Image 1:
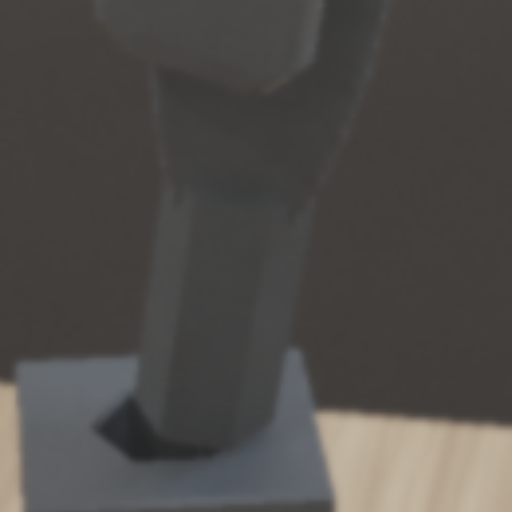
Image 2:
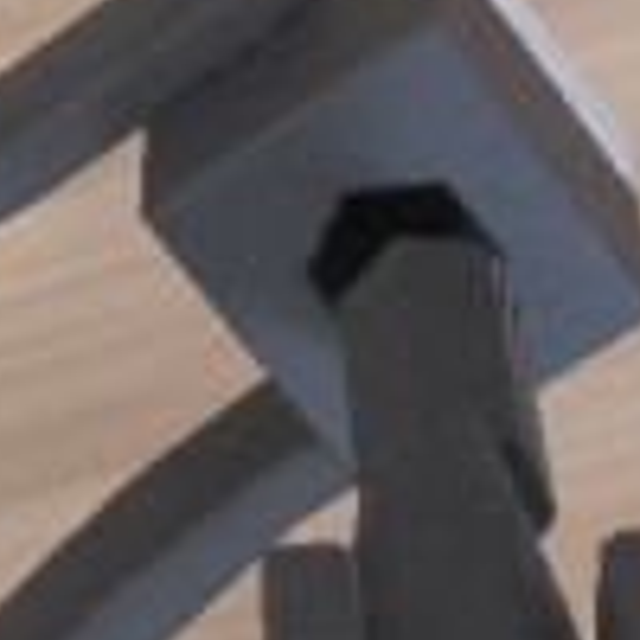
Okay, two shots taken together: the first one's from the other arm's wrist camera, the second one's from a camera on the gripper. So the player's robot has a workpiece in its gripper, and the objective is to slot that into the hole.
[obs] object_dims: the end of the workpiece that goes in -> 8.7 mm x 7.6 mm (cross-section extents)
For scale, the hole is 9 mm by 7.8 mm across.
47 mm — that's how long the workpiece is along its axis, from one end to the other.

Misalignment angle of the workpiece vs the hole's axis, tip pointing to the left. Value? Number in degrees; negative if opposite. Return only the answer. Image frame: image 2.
1
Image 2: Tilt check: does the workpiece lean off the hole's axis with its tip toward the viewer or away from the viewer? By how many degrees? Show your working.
Tip at (429, 305)
20 mm back along its center line: (464, 552)
If it were straight, that would be at (451, 500)
The difference has a component of 55.2 px away from the viewer
At about 20.96 px/mm, that's 55.2 / 20.96 = 2.6 mm
Its back end leans asin(2.6 / 20) = 7° that way, so its tip points toward the viewer
So: 7 deg toward
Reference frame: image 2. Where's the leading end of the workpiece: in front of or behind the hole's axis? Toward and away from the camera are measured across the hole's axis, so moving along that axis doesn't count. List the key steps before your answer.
Image 2: tip at (429, 305), hole at (402, 265)
Image 1: tip at (202, 412), hole at (167, 423)
Let g be the gap along the axis, d the offset away from image 2's camera, and s the offset to the right in image 2
s ≈ 1.1 mm
In image 2 it looks 2.0 mm out along the axis: 0.4 g + 0.92 d - 0.01 s = 2.0
In image 1 it looks 0.6 mm out along the axis: 0.84 g - 0.23 d + 0.49 s = 0.6
Solving: g = 0.6 mm, d = 1.9 mm
So: behind
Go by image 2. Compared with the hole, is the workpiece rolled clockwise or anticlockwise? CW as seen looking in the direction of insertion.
clockwise
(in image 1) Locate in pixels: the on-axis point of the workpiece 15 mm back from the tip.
(237, 200)
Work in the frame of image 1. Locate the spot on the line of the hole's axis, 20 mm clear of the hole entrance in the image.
(166, 128)
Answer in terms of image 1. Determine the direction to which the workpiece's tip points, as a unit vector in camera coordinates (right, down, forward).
[-0.05, 0.80, 0.60]
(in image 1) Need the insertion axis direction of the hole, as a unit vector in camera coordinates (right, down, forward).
[0.07, 0.83, 0.55]
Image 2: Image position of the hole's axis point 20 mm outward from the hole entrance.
(421, 456)
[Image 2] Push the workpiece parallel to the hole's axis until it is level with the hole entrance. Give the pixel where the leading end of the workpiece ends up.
(429, 300)
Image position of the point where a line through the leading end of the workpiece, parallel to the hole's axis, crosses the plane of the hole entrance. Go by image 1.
(202, 421)
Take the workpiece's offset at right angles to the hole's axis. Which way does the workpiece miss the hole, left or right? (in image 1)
right
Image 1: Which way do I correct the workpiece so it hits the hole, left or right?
left
